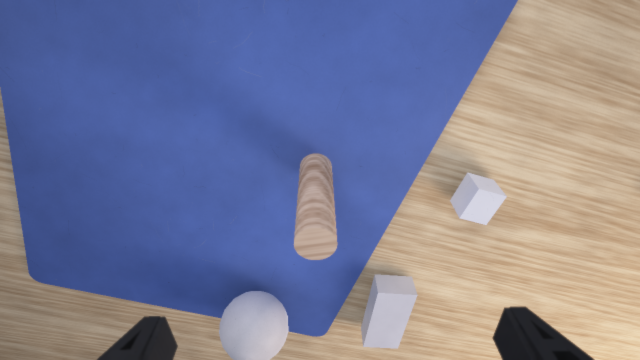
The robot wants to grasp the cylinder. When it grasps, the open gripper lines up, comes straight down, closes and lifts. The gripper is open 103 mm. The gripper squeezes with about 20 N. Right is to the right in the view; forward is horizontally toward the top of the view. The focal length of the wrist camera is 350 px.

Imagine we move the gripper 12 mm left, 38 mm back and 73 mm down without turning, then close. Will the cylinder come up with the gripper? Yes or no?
No

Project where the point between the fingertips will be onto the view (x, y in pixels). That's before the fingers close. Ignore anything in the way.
(304, 250)

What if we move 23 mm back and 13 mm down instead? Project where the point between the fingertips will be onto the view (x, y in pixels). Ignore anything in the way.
(331, 334)
